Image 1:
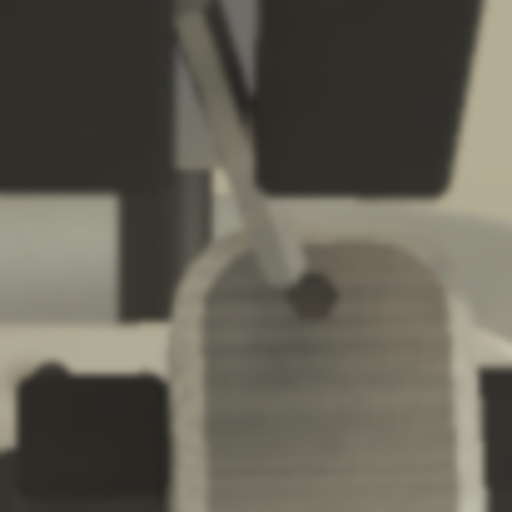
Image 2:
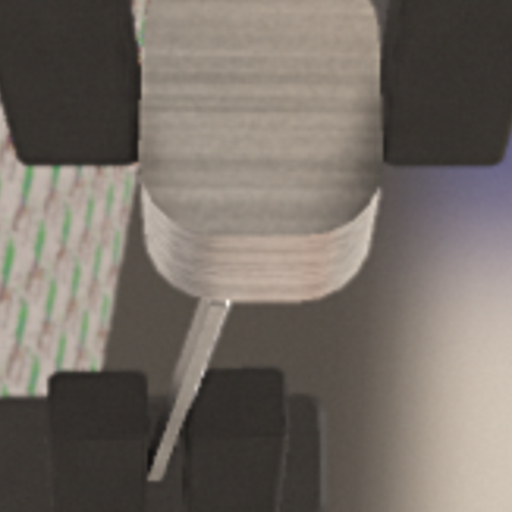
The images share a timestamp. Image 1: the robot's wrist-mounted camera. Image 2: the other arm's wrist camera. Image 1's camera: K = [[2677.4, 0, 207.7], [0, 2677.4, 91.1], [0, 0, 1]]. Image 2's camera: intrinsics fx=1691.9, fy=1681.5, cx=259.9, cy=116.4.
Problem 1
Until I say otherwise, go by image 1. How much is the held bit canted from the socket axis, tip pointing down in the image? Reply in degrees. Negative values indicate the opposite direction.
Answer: 8
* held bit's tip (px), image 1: (282, 266)
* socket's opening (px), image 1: (312, 296)
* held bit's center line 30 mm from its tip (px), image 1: (216, 74)
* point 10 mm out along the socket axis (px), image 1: (325, 266)
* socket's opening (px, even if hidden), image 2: (247, 252)
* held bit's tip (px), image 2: (218, 293)
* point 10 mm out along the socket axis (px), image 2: (245, 294)
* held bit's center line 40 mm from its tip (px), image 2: (153, 470)
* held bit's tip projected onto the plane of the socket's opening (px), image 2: (218, 252)
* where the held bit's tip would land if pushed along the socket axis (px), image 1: (272, 296)
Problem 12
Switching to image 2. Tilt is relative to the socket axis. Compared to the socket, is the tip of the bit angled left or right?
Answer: Right.
